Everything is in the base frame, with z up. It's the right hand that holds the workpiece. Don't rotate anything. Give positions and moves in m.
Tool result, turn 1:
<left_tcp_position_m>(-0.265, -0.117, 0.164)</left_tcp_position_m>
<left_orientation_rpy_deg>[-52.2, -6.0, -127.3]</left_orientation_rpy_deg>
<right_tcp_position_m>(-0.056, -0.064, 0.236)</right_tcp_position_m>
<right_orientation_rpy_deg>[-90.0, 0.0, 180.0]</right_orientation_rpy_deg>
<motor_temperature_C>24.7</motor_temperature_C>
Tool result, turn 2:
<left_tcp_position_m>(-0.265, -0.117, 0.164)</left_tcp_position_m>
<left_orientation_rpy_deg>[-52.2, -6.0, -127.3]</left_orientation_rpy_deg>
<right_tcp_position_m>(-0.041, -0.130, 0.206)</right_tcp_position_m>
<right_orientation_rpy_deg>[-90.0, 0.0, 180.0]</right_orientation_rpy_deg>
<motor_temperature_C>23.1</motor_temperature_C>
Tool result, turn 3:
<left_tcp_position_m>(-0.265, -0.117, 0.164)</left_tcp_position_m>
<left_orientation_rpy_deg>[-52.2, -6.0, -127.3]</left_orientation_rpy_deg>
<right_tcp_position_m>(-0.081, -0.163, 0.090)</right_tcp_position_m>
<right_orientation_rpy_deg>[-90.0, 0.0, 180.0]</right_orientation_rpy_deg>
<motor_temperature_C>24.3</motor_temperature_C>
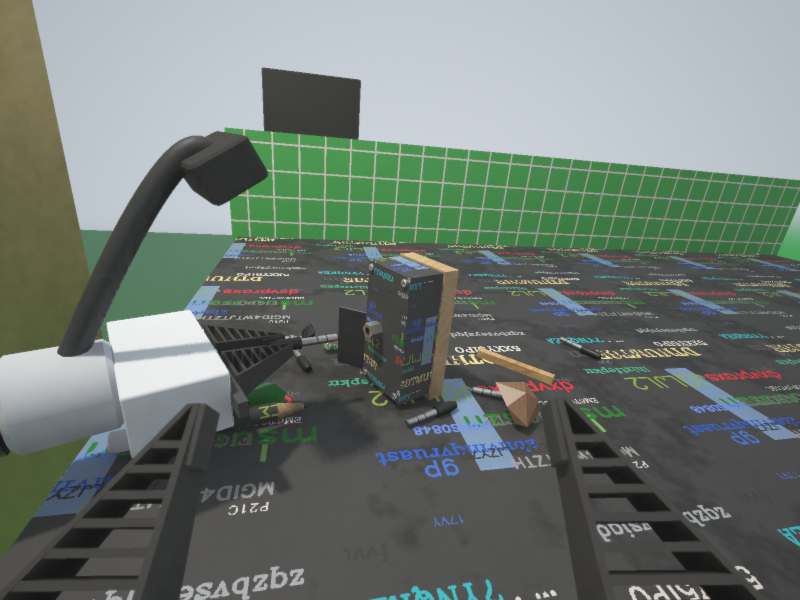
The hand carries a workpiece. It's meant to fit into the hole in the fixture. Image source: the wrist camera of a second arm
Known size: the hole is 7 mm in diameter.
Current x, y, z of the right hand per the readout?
(-0.081, -0.163, 0.090)

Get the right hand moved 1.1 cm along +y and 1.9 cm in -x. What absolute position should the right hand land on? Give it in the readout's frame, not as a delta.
(-0.100, -0.152, 0.090)
